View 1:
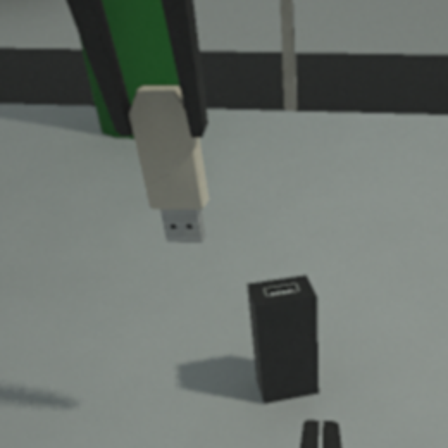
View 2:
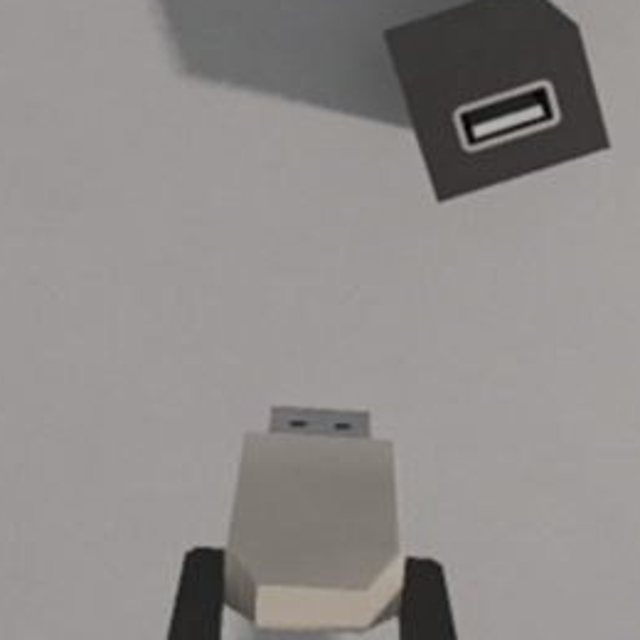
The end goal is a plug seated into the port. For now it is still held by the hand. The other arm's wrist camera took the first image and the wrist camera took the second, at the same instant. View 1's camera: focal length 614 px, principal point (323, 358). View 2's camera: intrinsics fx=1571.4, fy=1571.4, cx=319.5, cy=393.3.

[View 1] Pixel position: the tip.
(186, 239)

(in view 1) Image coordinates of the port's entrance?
(281, 289)

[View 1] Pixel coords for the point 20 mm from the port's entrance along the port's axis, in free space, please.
(278, 244)

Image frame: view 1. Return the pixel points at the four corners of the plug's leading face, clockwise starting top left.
(170, 236), (206, 236), (202, 243), (166, 242)

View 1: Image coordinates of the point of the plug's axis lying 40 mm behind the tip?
(162, 112)

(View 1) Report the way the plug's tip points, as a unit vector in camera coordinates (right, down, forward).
[0.04, 0.79, 0.61]

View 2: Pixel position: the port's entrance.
(506, 116)

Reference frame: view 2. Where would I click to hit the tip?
(319, 424)

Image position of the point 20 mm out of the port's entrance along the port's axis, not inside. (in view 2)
(526, 146)

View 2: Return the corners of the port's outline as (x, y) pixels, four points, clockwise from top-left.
(458, 113), (545, 84), (555, 118), (468, 147)

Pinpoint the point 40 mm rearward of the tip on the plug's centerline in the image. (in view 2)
(313, 577)

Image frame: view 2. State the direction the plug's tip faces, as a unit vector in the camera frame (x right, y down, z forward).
[0.02, -0.36, 0.93]

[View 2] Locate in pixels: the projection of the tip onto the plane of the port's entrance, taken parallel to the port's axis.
(316, 328)

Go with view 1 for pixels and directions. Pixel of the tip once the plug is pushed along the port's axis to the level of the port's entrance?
(201, 332)

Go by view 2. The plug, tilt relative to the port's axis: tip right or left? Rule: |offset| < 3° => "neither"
neither

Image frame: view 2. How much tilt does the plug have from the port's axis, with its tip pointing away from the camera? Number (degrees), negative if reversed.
0

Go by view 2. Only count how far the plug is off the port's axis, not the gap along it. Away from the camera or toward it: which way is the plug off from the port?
away

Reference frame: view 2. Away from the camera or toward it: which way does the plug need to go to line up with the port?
toward

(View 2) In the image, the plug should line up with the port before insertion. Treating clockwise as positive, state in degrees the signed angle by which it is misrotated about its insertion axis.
+22°

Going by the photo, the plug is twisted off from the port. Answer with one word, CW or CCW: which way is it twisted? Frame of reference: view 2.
CW
